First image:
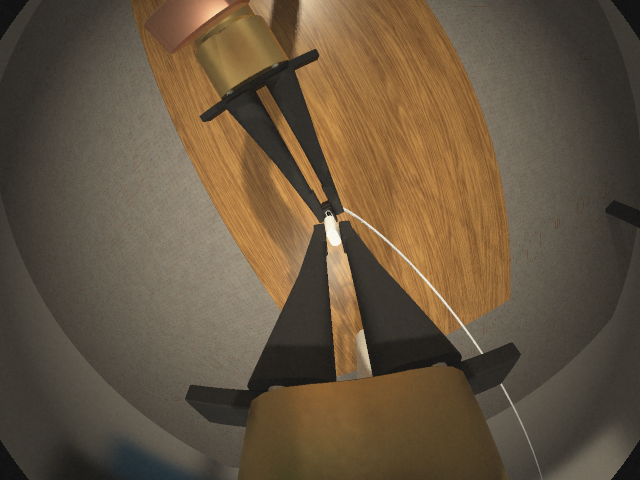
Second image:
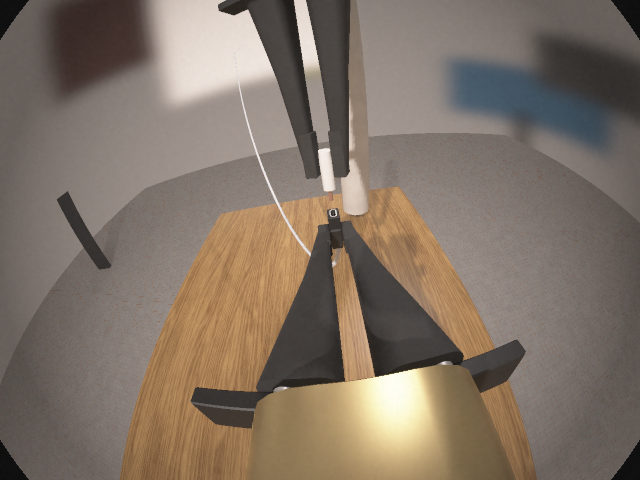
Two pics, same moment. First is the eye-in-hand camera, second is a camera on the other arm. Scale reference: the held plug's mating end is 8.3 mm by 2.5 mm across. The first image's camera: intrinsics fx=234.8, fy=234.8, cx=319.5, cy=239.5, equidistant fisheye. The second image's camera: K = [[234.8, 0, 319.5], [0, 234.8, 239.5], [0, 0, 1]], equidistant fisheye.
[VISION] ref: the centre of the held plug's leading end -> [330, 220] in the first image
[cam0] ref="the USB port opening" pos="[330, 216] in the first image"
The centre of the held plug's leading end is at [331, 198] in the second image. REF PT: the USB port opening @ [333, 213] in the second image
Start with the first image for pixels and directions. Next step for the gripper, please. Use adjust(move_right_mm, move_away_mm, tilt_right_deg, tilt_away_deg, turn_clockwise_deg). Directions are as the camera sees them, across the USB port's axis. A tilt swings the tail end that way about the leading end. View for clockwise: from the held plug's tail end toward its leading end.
adjust(0.0, 0.0, 0, 0, 0)

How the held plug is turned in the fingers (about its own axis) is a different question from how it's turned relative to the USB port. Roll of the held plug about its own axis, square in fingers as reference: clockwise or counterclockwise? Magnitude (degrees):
19° counterclockwise
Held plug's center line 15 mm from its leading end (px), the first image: [332, 228]
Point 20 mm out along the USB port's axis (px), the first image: [331, 225]
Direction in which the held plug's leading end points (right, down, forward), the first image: [-0.02, -0.42, 0.91]
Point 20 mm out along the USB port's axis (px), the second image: [328, 183]
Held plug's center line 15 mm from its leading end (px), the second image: [327, 175]
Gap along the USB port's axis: 9.9 mm
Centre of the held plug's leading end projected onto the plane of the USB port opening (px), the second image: [333, 213]
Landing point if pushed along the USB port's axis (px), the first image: [330, 216]
